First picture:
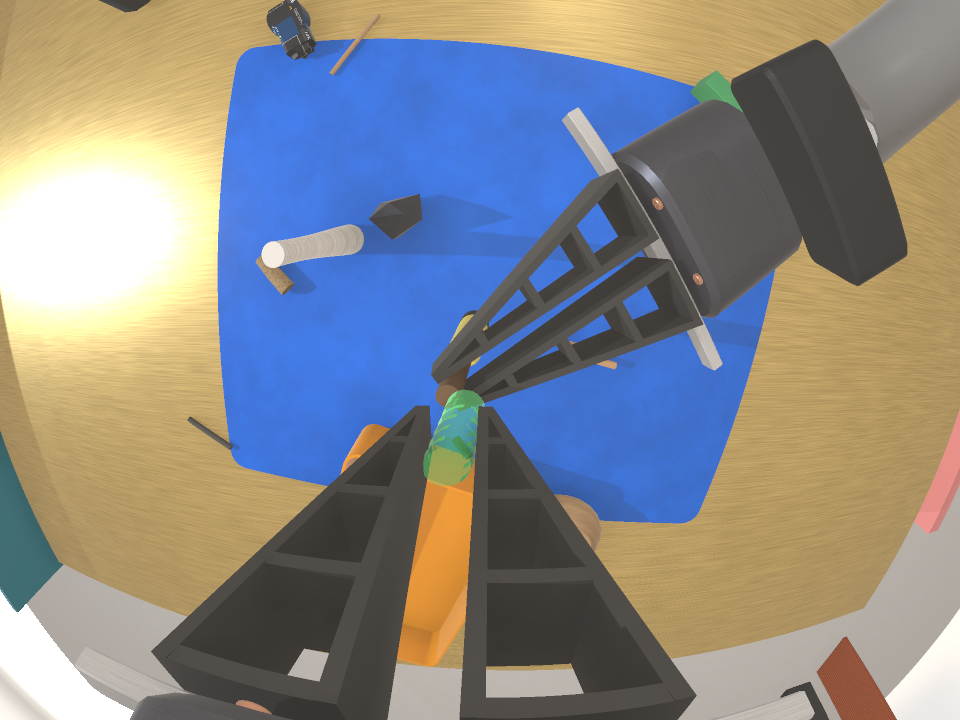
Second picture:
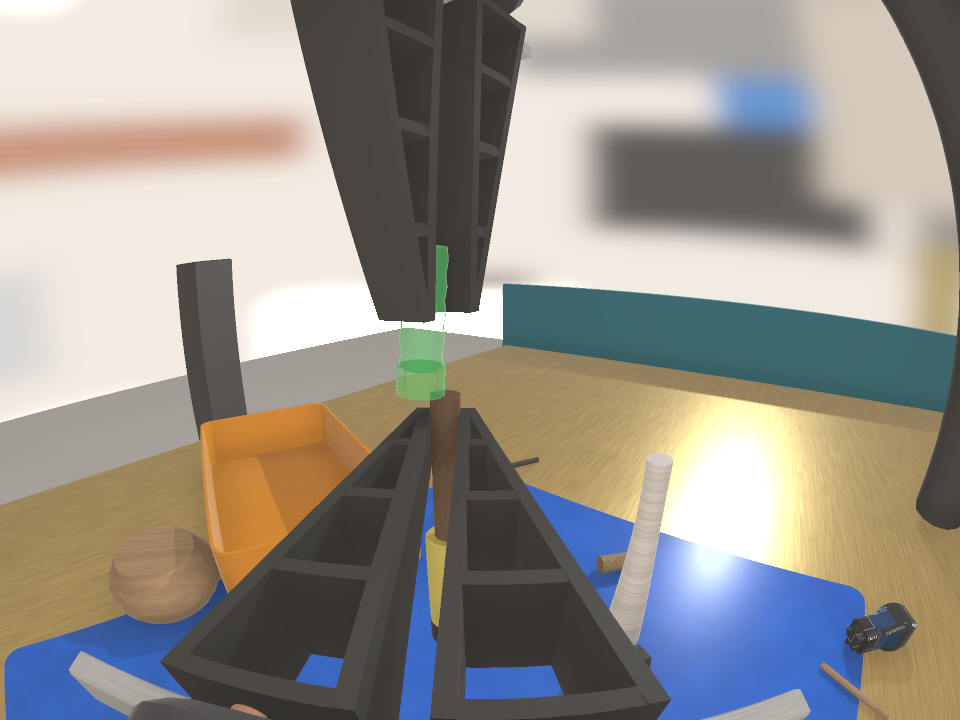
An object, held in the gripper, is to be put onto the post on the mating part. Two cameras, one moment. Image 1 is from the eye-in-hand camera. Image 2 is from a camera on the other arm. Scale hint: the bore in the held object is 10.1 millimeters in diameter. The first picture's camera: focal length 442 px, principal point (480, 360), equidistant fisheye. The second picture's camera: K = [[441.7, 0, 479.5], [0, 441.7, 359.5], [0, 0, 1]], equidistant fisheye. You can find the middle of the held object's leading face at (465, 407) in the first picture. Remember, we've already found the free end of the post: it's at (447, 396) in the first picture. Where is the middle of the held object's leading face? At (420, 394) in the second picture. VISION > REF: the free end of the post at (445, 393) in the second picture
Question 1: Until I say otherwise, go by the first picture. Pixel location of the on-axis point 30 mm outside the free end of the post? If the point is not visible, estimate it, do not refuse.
(433, 435)
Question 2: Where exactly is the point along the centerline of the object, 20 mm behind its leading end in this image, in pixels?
(458, 430)
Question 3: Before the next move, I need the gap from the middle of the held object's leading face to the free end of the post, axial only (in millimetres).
1
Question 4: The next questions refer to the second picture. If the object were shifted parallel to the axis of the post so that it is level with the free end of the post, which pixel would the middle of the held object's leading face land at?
(420, 396)
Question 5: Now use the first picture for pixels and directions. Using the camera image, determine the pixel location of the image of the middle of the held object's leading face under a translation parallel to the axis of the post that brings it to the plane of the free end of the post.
(466, 406)
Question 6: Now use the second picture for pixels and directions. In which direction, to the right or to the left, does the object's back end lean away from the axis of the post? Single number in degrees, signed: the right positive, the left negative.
3
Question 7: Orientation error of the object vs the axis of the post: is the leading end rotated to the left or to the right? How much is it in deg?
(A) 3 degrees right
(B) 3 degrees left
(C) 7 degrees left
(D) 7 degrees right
B
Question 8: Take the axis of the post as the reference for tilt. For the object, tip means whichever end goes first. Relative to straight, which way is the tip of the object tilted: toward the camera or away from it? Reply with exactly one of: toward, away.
away
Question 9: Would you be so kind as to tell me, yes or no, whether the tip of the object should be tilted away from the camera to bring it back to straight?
No
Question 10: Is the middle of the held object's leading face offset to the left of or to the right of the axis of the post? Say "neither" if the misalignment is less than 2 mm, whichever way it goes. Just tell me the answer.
Left
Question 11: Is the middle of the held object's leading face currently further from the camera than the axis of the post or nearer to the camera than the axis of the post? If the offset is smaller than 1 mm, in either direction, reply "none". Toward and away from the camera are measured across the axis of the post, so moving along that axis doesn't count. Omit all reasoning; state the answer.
Nearer
